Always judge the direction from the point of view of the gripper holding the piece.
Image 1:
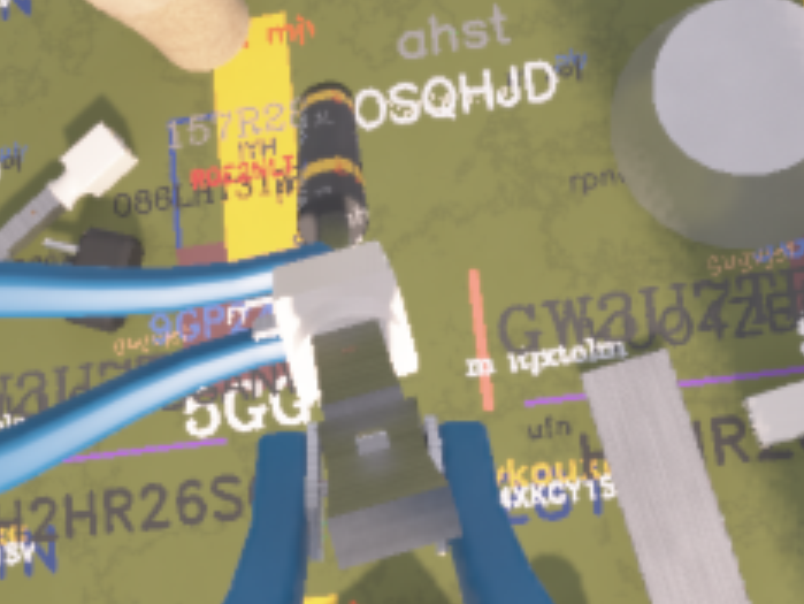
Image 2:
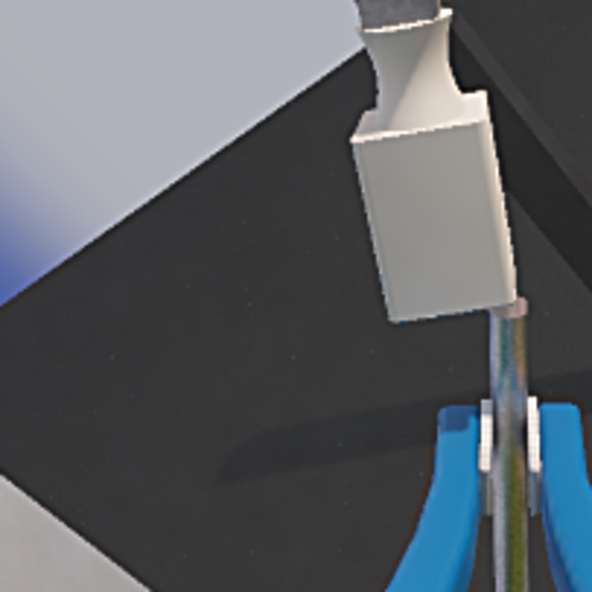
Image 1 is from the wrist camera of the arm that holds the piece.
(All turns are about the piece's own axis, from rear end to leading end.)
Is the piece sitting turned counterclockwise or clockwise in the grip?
Counterclockwise
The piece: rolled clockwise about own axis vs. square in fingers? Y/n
No
